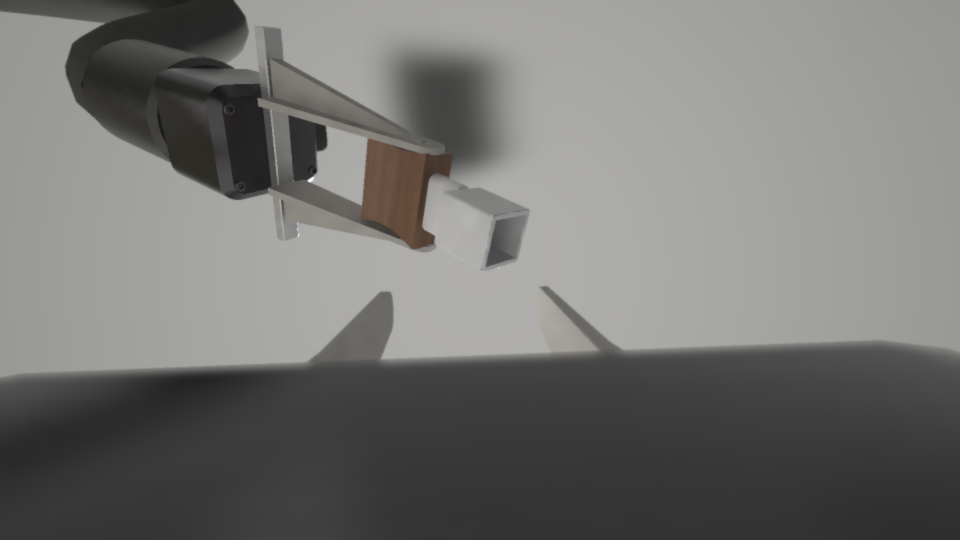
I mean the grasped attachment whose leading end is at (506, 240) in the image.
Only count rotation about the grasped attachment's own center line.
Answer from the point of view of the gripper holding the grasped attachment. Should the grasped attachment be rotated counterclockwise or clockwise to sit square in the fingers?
Clockwise
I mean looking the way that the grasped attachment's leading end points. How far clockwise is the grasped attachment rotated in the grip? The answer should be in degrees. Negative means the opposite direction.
-5
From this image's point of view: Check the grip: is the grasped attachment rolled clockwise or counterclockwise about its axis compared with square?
Clockwise
